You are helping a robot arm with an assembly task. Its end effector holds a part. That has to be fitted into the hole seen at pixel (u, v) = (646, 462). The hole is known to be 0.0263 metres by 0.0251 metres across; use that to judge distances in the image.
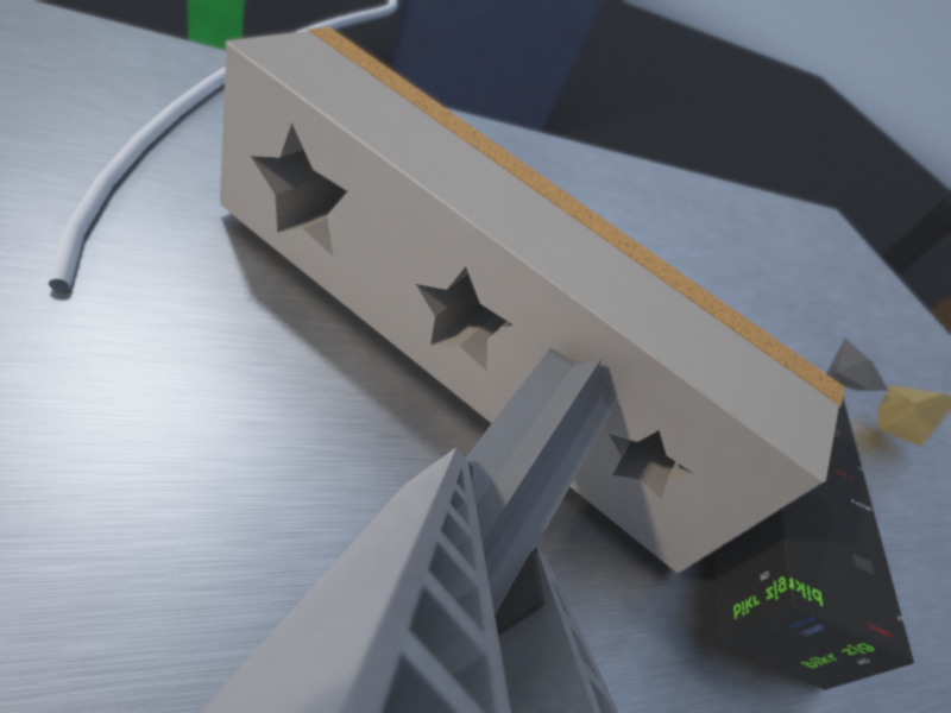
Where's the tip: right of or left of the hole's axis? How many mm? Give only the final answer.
left, 29 mm

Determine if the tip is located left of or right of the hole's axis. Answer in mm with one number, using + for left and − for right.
29

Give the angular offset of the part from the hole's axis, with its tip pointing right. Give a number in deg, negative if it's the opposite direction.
-3

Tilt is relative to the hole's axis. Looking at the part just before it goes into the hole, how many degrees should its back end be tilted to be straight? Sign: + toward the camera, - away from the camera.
+4°

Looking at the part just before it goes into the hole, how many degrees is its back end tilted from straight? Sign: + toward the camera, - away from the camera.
-4°

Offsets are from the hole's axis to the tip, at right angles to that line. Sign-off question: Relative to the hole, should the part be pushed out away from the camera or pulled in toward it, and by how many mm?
Out away from the camera, 14 mm

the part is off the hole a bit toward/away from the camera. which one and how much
toward, 14 mm

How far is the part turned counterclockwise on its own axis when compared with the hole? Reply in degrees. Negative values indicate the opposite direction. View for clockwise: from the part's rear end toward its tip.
-24

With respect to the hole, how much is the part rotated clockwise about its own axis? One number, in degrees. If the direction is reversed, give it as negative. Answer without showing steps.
24
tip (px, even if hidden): [577, 379]
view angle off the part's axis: 44°
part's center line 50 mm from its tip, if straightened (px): [490, 488]
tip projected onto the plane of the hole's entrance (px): [579, 377]
